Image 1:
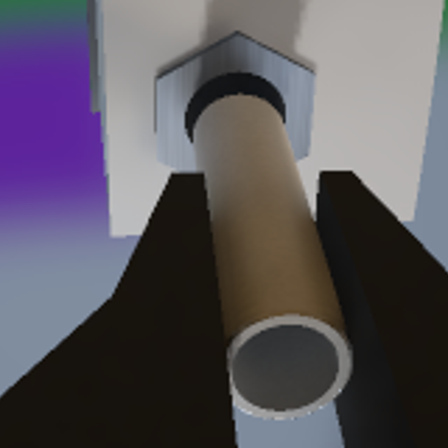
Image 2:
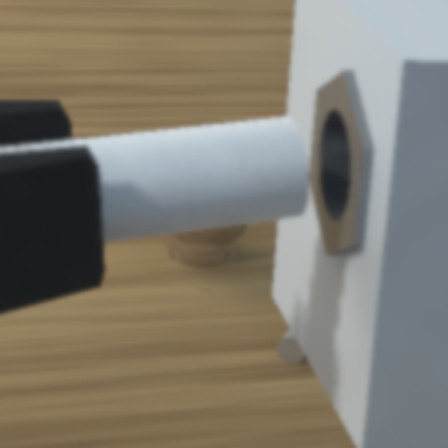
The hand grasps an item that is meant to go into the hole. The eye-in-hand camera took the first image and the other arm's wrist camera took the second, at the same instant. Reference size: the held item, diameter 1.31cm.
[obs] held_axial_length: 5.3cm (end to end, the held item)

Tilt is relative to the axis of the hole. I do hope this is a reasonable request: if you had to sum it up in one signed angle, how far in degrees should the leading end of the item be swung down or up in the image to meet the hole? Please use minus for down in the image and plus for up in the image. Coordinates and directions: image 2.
-6.0°
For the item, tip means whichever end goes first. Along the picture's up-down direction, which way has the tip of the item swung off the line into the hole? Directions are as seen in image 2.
Upward
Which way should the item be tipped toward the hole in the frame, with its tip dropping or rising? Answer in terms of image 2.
dropping
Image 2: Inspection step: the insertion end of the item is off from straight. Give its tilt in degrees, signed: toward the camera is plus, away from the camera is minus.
-2.1°
